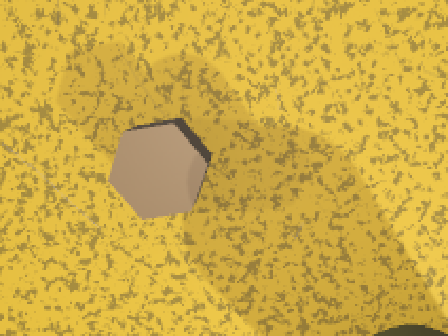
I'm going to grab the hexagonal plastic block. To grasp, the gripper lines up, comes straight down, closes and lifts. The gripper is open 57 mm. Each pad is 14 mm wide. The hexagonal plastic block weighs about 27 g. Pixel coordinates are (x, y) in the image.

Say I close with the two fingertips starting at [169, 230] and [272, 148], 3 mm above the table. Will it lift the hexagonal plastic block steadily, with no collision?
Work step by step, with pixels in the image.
Way in: clear.
The fingers overlap it by 25 mm from their tips.
They only catch its edge, so the first finger pushes it aside.
Answer: No
